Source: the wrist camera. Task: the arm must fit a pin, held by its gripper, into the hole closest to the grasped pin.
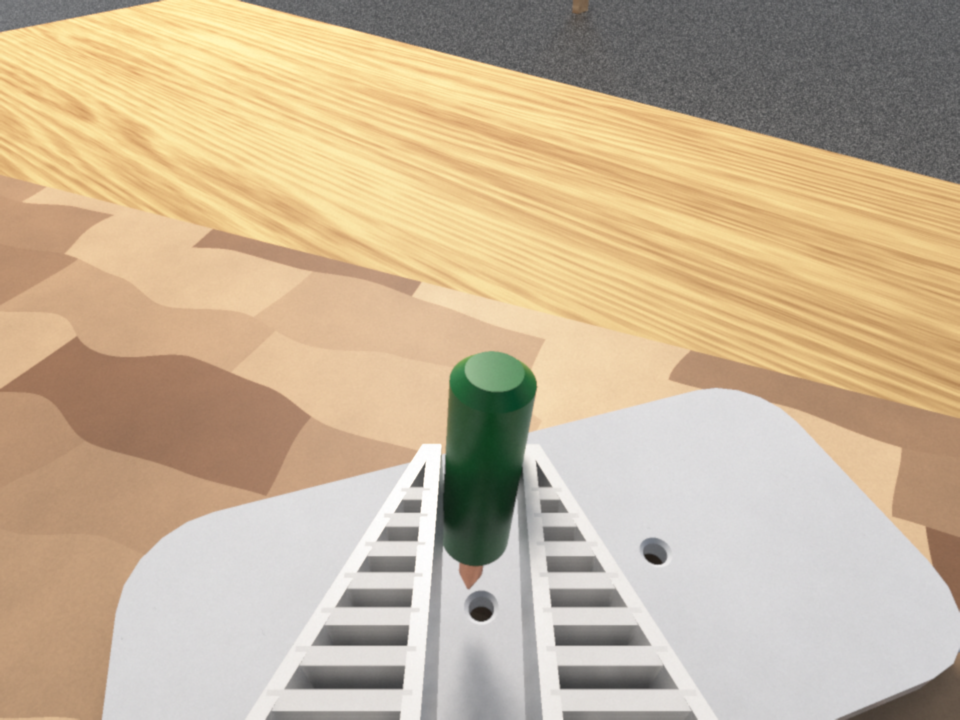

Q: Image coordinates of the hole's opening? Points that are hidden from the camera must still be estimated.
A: [481, 607]

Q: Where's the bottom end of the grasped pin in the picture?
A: [468, 588]

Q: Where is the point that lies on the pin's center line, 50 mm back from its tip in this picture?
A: [489, 416]

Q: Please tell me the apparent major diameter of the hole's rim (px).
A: 26 px

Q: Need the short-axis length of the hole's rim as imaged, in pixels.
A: 25 px

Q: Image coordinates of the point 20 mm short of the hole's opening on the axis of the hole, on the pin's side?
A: [481, 557]

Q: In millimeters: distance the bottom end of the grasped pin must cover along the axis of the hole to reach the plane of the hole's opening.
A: 7.3 mm

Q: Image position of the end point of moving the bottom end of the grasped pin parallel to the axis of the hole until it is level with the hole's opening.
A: [469, 604]

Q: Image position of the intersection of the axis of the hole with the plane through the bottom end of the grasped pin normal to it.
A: [481, 590]

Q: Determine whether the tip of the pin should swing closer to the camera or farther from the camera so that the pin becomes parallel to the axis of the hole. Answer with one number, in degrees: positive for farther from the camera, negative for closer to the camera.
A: 1.1

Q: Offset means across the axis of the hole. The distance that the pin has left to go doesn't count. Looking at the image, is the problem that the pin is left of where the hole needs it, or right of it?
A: It's left of it.

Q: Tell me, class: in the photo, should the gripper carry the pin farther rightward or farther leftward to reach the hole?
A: It should carry it farther rightward.

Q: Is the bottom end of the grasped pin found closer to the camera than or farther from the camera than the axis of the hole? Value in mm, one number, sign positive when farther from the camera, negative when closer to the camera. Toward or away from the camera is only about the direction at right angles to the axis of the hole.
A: 0.5
